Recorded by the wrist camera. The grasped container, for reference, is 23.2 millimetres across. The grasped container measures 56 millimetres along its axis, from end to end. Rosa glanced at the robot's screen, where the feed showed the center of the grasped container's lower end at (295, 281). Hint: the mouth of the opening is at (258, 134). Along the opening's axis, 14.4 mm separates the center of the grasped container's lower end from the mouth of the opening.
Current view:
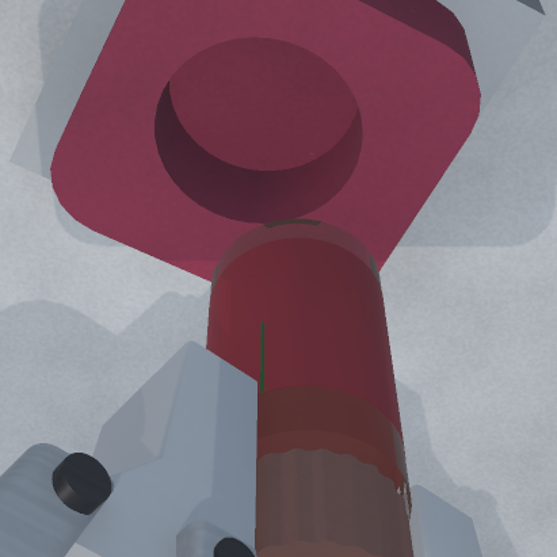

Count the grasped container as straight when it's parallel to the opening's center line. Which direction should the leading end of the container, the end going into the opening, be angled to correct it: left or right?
right
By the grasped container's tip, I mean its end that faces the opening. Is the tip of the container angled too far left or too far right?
Too far left
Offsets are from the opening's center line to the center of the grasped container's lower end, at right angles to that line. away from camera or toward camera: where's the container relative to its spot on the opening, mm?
away from camera, 14.8 mm
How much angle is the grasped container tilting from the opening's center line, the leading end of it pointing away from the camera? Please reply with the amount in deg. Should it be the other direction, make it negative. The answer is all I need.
-1
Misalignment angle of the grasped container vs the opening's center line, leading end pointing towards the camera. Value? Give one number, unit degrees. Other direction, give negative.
+1
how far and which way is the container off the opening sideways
7.1 mm right
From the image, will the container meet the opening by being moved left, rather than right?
Yes
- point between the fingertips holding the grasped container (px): (294, 476)
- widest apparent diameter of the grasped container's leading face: 138 px
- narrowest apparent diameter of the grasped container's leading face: 112 px
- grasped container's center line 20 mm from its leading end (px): (299, 376)
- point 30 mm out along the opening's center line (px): (243, 247)
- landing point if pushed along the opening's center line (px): (299, 227)
